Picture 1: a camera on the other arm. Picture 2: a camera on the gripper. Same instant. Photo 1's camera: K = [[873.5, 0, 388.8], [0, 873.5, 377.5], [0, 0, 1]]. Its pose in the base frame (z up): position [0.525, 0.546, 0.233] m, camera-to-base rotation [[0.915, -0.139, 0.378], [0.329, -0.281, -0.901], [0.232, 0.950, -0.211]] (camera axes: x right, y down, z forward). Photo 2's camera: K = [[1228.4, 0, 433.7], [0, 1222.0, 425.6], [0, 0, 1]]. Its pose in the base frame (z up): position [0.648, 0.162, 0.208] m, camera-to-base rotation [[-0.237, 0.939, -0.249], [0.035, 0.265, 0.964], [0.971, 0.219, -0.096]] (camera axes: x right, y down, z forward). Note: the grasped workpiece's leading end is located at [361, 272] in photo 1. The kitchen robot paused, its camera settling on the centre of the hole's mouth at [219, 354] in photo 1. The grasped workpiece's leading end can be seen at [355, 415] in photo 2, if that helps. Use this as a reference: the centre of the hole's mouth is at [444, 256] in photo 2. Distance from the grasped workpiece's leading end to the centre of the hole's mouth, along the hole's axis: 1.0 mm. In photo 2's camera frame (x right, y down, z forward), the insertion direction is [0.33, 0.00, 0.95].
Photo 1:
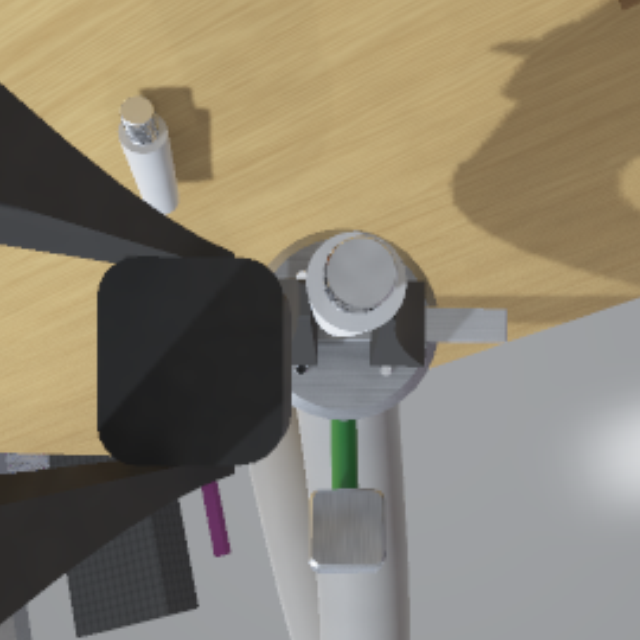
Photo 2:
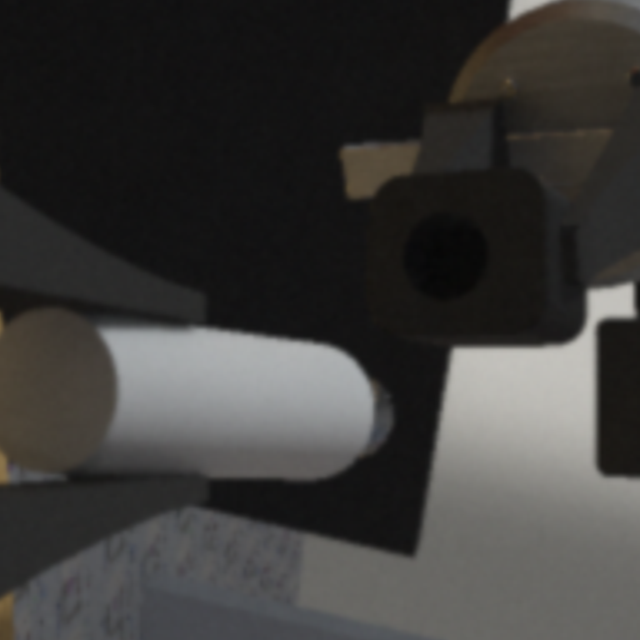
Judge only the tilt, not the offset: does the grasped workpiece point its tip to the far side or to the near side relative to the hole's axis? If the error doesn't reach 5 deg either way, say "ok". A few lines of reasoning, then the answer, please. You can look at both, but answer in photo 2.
If it were straight, the grasped workpiece would be seen about 23° from end-on
It's seen about 23° from end-on
Its rear end leans 23 - 23 = 0°
Answer: ok
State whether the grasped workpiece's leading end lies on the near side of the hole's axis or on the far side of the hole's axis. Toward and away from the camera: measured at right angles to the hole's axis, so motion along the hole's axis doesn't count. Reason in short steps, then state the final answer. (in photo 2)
Tip at [355, 415], hole at [444, 256]
Gap along the axis ≈ 1.0 mm
Pushed straight in, it lands at [357, 415]
Its miss has a component of 54.1 px to the far side
Scale that way ≈ 4.99 px/mm
Offset = 54.1 / 4.99 = 10.8 mm
Answer: Far side
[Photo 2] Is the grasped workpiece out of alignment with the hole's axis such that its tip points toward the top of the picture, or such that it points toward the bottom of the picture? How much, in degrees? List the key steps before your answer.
Tip at [355, 415]
50 mm back along its center line: [224, 404]
If it were straight, that would be at [225, 411]
The difference has a component of 6.0 px toward the top of the picture
At about 6.61 px/mm, that's 6.0 / 6.61 = 0.9 mm
Its rear end leans asin(0.9 / 50) = 1° that way, so its tip points toward the bottom of the picture
Answer: 1 deg down
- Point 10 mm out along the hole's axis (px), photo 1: [224, 355]
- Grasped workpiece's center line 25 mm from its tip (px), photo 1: [355, 284]
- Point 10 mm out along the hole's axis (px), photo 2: [426, 248]
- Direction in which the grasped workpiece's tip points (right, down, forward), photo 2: [0.33, 0.02, 0.94]
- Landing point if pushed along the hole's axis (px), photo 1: [361, 271]
